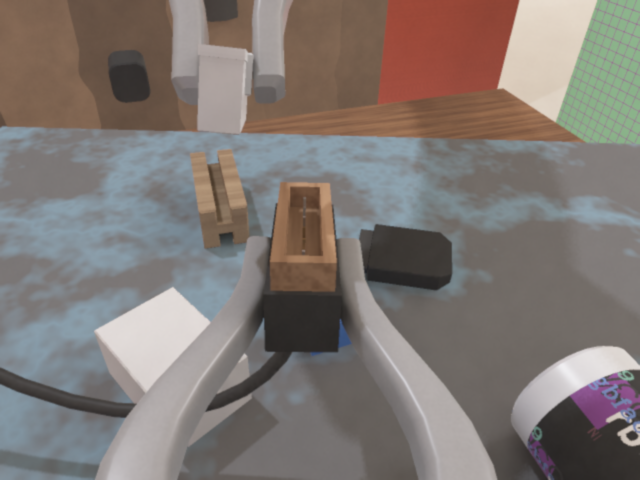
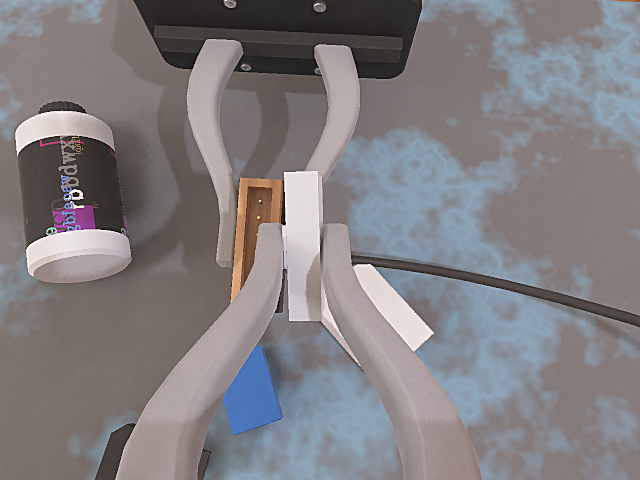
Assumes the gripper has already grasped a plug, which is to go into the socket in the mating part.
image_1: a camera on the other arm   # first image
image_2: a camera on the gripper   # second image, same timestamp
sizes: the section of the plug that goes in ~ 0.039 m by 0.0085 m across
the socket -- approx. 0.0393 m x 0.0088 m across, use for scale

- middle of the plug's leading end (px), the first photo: (225, 125)
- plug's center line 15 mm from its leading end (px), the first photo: (228, 58)
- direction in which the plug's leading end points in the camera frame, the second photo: [0.09, -0.08, 0.99]
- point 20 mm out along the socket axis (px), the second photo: (247, 234)
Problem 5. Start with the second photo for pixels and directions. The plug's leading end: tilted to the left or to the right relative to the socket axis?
right
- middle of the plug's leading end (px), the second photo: (309, 241)
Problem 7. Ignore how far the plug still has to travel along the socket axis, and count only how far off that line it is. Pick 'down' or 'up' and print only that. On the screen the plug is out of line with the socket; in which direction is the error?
down
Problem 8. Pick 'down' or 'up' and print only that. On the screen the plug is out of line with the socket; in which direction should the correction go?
up
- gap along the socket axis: 23 mm
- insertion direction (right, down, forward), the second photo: [0.01, 0.12, 0.99]
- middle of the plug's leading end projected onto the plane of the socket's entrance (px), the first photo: (230, 212)
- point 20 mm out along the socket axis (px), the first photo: (305, 142)
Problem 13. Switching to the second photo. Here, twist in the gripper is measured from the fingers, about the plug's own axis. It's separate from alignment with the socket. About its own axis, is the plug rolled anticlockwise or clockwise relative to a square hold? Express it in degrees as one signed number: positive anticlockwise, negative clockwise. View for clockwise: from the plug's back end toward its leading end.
2
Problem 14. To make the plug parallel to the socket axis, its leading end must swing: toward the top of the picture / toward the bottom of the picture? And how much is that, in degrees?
down, 12°
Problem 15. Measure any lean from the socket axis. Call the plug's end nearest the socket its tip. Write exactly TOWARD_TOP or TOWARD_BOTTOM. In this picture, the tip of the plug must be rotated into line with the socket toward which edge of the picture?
TOWARD_BOTTOM
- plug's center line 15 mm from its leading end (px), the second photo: (303, 246)
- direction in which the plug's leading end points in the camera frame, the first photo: [-0.10, 0.95, 0.29]
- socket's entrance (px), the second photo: (256, 242)
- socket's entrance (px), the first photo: (304, 216)
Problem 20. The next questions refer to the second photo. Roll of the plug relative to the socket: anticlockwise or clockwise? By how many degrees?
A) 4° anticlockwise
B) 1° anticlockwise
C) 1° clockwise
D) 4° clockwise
A
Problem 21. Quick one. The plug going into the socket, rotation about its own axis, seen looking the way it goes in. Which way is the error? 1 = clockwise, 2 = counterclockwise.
2
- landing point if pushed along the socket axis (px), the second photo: (311, 249)
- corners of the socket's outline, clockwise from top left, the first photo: (289, 186), (319, 186), (322, 256), (284, 255)
